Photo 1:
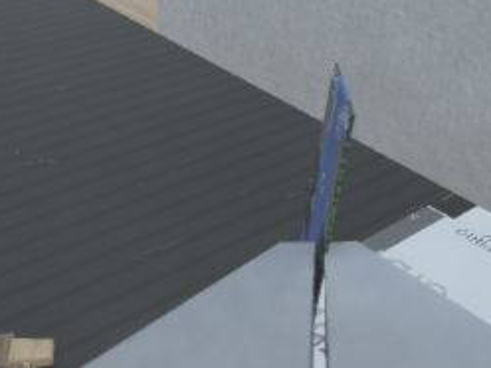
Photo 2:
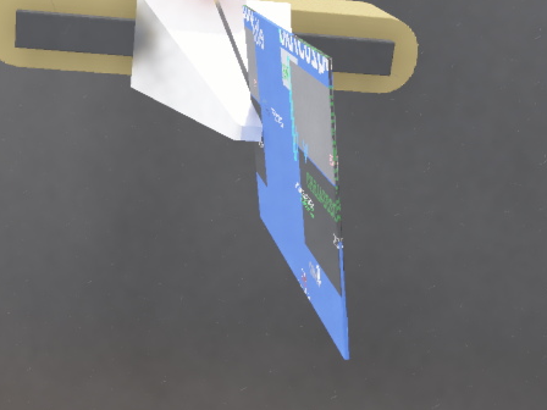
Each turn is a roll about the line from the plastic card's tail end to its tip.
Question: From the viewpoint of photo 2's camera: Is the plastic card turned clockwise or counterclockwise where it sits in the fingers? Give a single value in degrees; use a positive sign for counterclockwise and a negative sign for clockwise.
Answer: 11
